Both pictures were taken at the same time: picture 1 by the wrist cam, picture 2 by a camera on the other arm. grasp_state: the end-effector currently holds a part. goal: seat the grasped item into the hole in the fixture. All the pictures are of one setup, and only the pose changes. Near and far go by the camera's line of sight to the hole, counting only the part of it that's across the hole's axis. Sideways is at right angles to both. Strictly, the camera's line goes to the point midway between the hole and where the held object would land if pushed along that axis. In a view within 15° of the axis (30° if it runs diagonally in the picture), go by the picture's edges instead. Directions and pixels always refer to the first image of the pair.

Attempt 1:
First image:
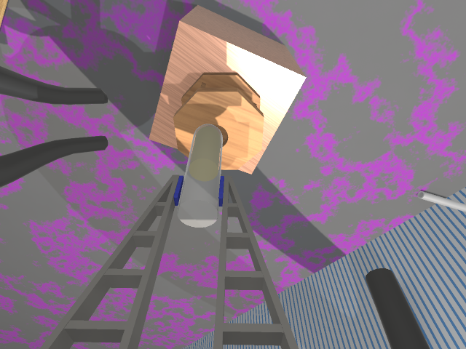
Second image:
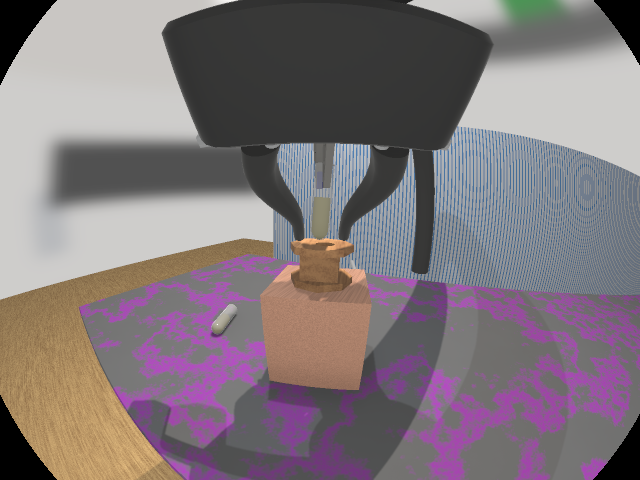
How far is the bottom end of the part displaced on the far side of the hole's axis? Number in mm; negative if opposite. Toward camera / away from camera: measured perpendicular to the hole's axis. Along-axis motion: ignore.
-6

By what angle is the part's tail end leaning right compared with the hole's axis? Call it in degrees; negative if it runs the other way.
0.9

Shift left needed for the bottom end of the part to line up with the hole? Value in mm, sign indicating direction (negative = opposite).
-4

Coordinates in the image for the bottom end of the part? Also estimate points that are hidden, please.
(209, 131)

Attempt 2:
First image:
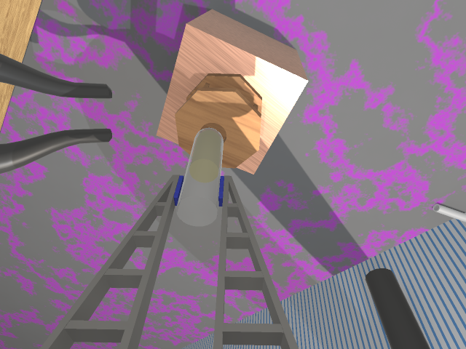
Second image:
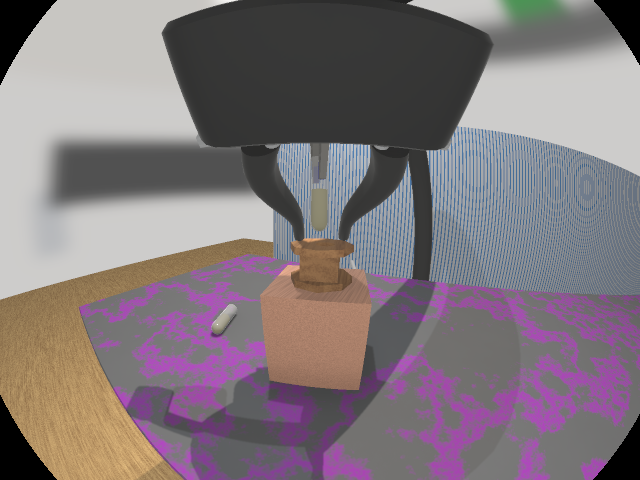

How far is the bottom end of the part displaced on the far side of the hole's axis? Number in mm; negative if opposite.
-6

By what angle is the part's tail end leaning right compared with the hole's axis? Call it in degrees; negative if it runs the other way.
5.2

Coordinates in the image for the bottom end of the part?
(210, 135)

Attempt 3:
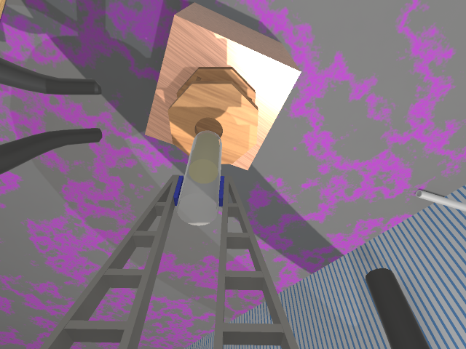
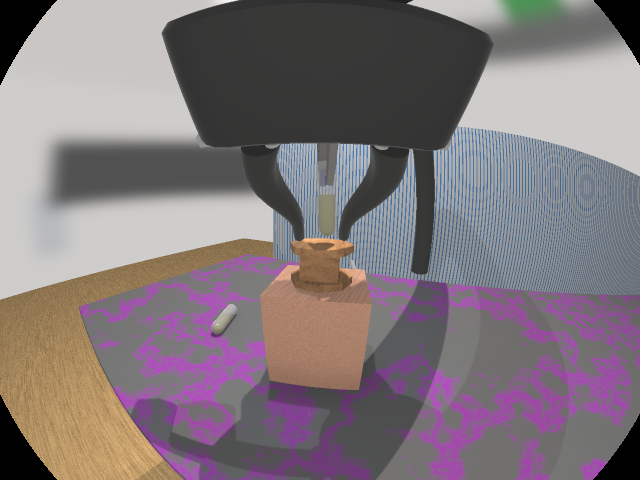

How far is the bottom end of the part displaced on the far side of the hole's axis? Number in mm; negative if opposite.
2

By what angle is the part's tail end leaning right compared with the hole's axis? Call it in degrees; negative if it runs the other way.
0.6

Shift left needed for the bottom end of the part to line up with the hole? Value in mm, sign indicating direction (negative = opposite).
1

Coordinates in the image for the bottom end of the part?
(208, 138)

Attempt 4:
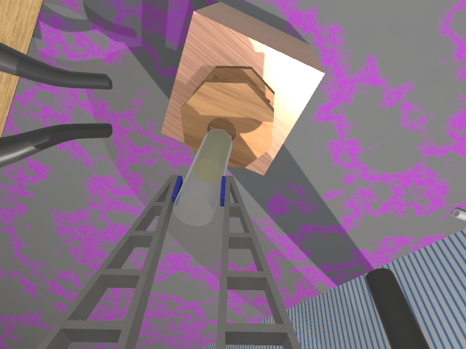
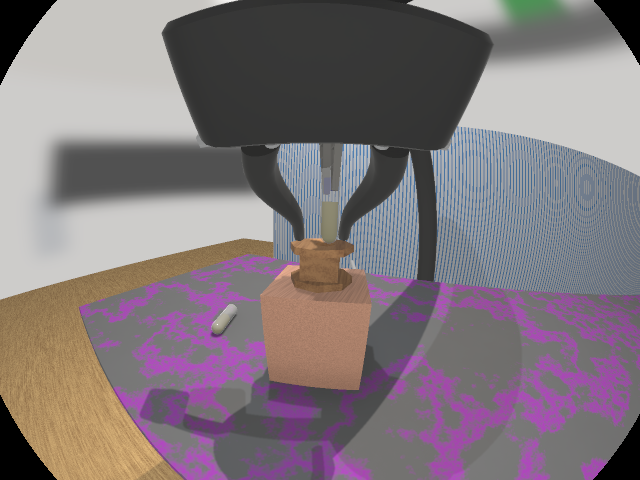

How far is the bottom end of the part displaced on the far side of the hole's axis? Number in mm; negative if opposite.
3

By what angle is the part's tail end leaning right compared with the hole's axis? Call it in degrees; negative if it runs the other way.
0.0

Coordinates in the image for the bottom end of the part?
(220, 136)

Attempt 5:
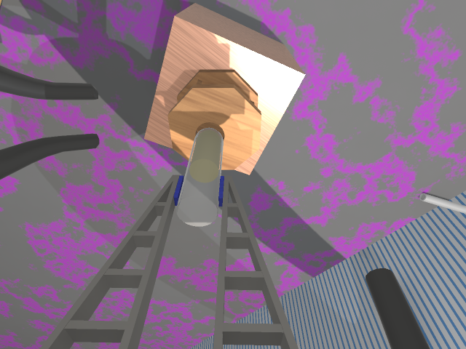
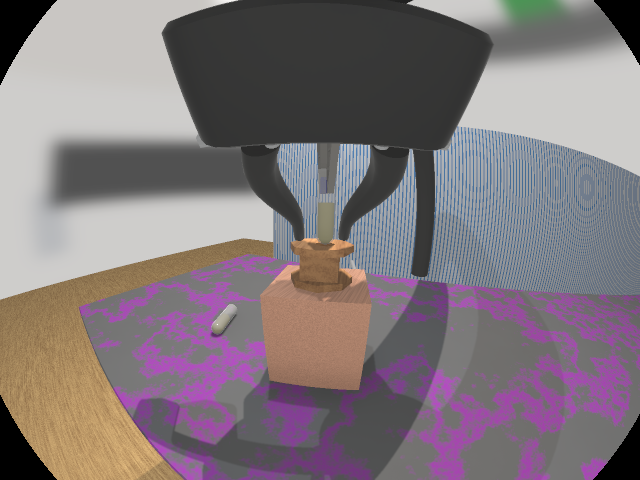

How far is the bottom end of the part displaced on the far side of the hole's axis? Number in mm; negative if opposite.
0

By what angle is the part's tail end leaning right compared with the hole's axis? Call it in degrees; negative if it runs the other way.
0.0

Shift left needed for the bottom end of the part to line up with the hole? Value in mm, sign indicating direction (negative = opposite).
0

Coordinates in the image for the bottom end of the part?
(210, 135)
